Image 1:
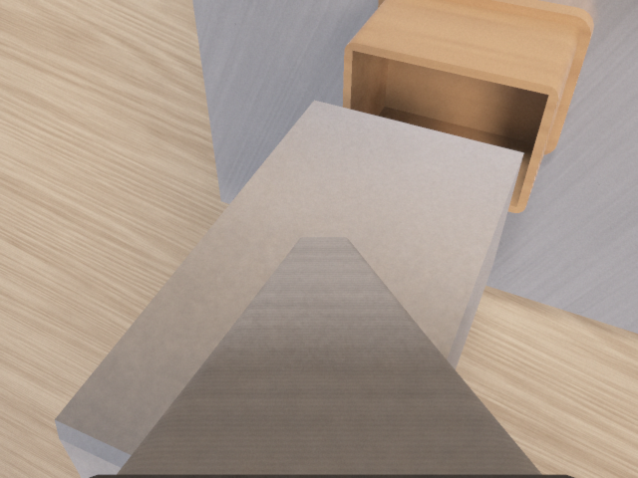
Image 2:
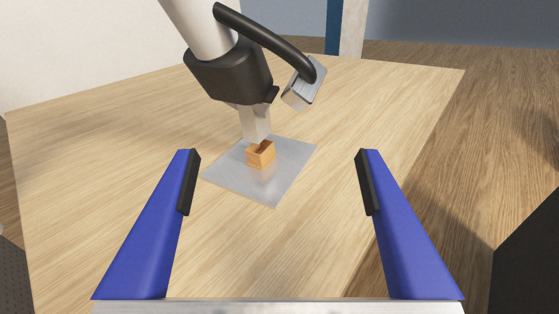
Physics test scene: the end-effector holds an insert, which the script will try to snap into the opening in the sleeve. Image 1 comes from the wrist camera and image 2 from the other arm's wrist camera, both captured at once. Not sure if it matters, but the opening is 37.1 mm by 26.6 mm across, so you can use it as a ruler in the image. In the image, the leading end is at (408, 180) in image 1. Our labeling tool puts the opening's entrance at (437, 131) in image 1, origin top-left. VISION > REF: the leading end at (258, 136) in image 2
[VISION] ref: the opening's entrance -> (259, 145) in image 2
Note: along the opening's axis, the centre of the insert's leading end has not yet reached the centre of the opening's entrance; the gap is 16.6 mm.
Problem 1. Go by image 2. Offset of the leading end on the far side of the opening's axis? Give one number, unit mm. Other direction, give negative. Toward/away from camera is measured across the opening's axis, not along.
0.2

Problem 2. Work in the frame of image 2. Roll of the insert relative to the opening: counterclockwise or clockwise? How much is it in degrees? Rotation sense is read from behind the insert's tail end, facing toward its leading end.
0 degrees

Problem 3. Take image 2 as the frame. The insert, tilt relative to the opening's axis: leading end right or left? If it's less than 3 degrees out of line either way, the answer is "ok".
ok

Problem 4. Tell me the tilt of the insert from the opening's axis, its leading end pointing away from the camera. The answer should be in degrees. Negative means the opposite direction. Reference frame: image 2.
0

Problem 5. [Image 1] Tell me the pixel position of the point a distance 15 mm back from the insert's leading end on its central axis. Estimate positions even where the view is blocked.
(379, 233)

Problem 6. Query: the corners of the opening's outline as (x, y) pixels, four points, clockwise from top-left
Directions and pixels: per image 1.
(352, 50), (549, 94), (516, 207), (348, 160)

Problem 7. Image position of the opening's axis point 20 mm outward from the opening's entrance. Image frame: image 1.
(403, 192)

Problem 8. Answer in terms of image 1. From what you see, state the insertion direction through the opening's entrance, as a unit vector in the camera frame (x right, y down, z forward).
[0.41, -0.65, 0.64]

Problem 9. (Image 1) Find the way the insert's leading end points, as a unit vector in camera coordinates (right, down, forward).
[0.41, -0.65, 0.64]

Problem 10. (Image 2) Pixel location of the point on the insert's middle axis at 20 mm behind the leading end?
(256, 125)

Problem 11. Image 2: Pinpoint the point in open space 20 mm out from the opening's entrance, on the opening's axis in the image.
(257, 134)

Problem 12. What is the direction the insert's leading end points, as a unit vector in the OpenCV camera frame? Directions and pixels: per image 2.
[0.08, 0.80, 0.59]

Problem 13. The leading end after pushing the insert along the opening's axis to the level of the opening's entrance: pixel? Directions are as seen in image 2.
(259, 145)

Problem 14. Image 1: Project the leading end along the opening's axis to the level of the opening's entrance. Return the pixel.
(436, 131)
